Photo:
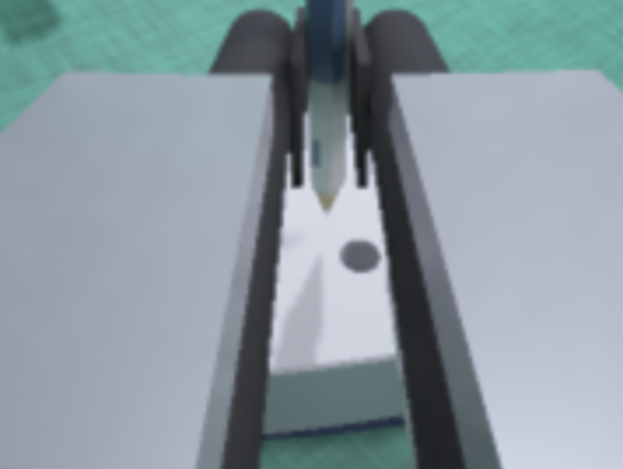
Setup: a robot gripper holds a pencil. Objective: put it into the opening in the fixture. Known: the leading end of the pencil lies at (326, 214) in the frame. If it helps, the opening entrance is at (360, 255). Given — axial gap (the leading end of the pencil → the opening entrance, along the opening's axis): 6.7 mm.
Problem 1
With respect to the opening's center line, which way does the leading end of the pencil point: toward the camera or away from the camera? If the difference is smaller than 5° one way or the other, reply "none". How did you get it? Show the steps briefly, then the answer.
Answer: If it were straight, the pencil would be seen about 36° from end-on
It's seen about 28° from end-on
Its back end leans 36 - 28 = 8° toward the camera, so its leading end points away from the camera
Answer: away
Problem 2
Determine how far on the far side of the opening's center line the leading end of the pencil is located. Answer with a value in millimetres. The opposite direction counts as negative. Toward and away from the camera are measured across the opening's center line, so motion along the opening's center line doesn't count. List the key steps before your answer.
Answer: Leading end at (326, 214), opening at (360, 255)
Gap along the axis ≈ 6.7 mm
Pushed straight in, it lands at (323, 232)
Its miss has a component of 16.5 px away from the camera
Scale that way ≈ 3.93 px/mm
Offset = 16.5 / 3.93 = 4.2 mm
Answer: +4.2
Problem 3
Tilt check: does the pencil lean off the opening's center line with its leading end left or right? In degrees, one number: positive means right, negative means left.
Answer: +4
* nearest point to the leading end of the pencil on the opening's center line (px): (364, 238)
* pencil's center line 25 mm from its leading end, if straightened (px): (339, 134)
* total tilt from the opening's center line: 9°
